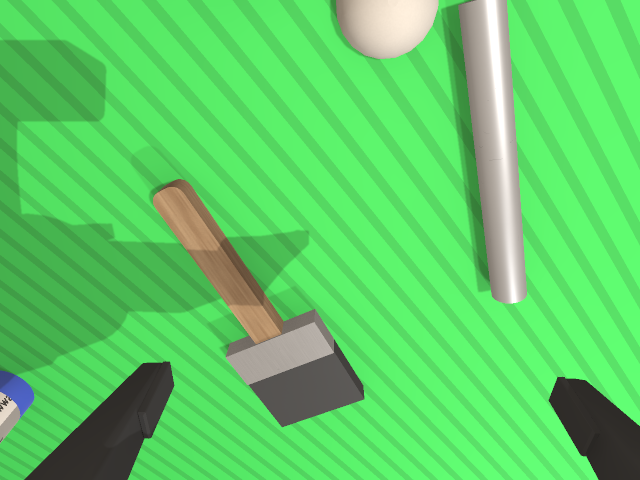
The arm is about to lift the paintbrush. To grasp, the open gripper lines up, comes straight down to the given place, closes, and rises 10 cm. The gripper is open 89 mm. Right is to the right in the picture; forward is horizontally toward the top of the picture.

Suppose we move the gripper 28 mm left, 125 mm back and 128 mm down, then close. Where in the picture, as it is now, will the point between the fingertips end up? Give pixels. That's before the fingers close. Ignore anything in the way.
(297, 372)

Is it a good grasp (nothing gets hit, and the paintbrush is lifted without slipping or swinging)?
Yes.

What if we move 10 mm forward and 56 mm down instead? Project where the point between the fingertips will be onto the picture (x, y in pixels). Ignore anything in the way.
(352, 237)

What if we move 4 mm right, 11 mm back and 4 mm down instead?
(373, 400)

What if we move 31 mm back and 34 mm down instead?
(350, 371)

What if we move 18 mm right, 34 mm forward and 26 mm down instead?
(433, 203)
